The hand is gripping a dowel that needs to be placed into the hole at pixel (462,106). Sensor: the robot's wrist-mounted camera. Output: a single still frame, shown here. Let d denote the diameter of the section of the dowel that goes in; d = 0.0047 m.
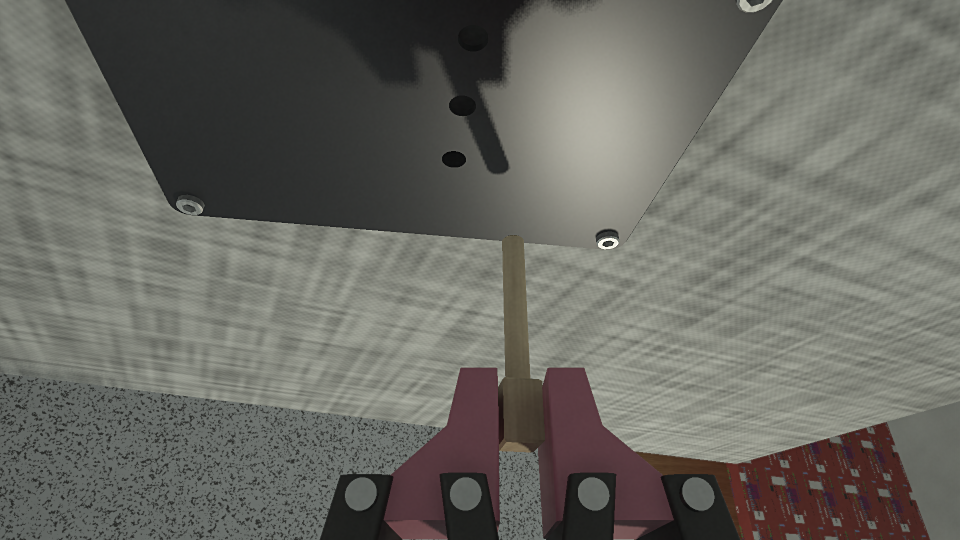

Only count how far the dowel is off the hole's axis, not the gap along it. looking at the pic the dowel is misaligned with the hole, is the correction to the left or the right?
to the left
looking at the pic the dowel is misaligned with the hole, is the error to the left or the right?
to the right
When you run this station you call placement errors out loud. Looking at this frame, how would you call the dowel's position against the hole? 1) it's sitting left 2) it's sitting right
2
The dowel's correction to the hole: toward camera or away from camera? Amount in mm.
Toward camera, 28 mm.
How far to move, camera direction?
28 mm toward the camera.
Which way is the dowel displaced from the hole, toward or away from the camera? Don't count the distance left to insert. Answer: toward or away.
away
